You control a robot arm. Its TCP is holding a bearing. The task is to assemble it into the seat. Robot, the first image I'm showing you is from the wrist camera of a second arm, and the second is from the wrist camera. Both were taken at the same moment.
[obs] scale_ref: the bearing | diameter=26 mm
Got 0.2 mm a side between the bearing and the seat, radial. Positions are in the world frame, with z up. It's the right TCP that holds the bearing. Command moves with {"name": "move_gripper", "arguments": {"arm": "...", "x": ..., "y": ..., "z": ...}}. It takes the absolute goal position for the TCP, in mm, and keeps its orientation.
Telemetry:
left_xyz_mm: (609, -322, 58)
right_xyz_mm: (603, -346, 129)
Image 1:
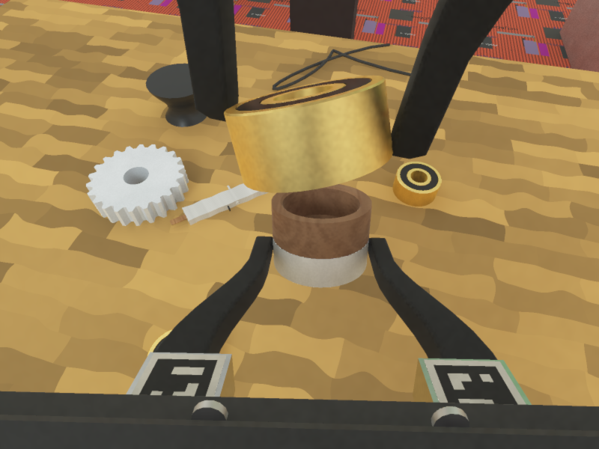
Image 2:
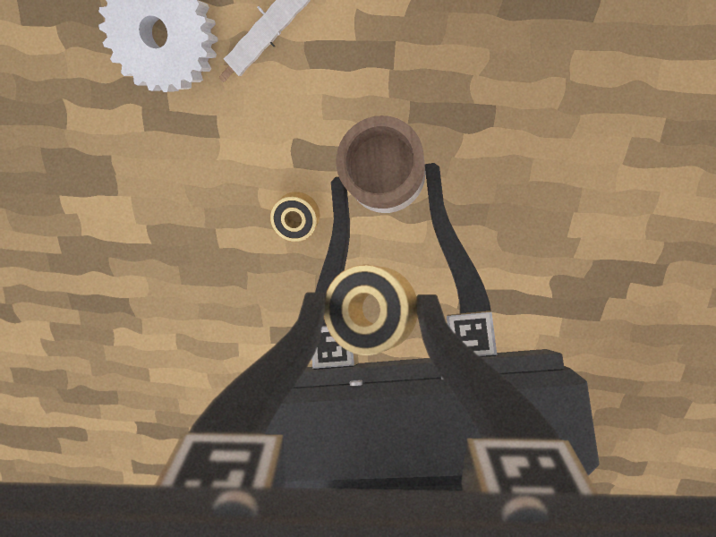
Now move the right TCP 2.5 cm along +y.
{"name": "move_gripper", "arguments": {"arm": "right", "x": 603, "y": -321, "z": 129}}
